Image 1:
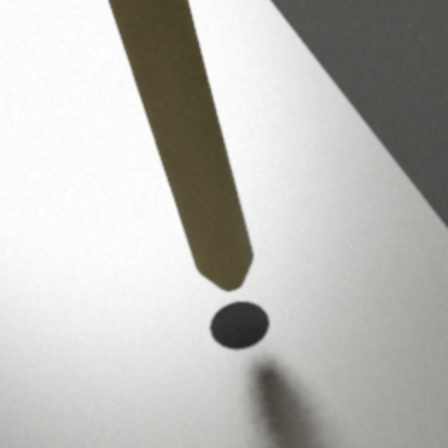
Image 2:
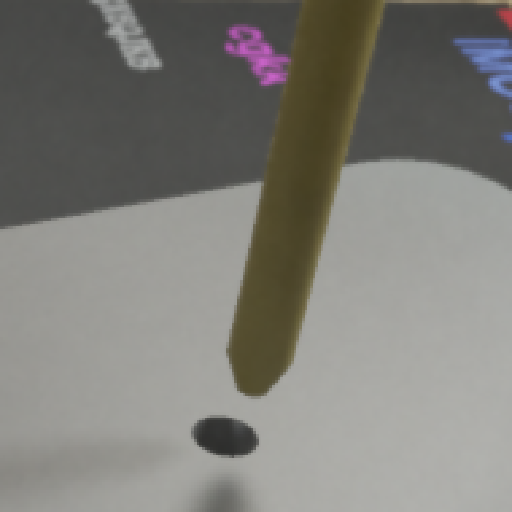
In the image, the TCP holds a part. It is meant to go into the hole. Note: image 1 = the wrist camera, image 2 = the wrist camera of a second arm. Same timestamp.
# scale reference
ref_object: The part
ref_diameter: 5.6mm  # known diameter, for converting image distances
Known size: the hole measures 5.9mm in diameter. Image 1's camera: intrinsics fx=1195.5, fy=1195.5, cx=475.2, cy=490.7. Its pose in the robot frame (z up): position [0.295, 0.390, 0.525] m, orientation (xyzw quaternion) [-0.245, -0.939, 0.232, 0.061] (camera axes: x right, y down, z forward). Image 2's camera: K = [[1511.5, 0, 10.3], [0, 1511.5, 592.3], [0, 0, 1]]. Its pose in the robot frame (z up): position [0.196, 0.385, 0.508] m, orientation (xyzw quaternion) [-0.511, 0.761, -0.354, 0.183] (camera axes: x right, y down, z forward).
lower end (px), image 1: (230, 280)
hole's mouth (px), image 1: (239, 325)
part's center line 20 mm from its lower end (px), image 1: (184, 124)
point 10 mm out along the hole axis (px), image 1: (220, 260)
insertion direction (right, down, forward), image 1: [0.00, 0.47, 0.88]
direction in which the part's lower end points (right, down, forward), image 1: [0.00, 0.47, 0.88]
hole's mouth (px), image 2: (225, 436)
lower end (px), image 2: (252, 387)
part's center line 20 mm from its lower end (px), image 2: (303, 171)
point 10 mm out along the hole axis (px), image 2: (247, 340)
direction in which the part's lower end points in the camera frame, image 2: [-0.08, 0.73, 0.68]
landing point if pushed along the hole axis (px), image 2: (240, 437)
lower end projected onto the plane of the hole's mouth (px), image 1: (240, 313)

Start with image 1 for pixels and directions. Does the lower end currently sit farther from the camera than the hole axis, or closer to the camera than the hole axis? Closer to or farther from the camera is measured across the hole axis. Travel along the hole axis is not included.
farther
